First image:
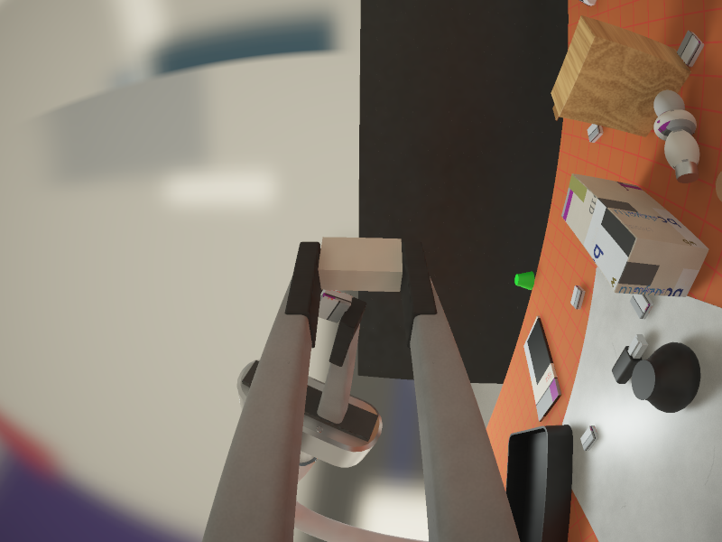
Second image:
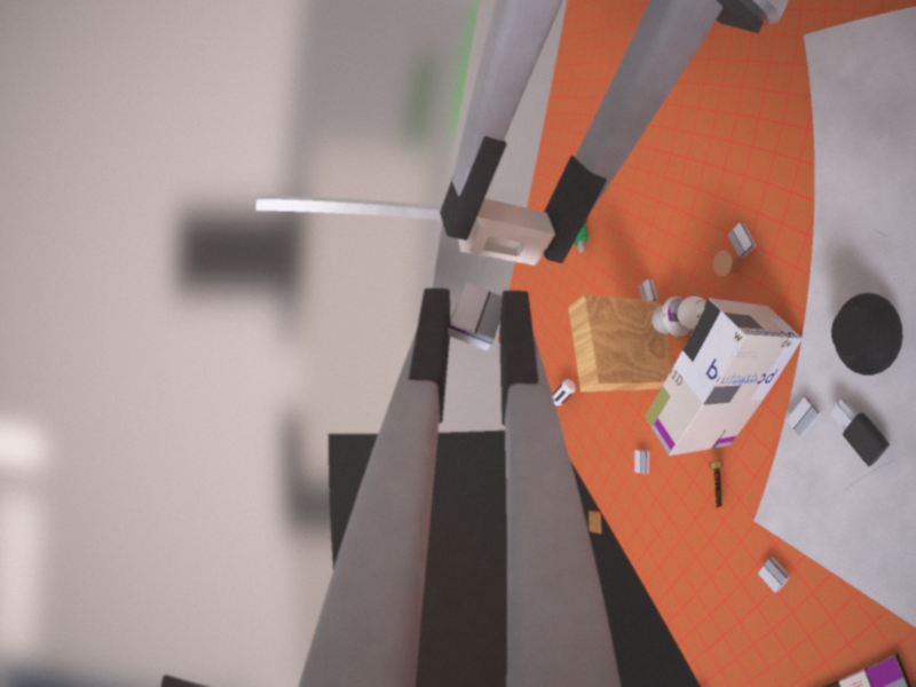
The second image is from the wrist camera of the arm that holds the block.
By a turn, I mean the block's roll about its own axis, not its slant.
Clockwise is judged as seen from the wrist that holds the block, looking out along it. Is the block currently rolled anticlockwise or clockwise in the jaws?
clockwise
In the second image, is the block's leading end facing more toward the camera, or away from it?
away
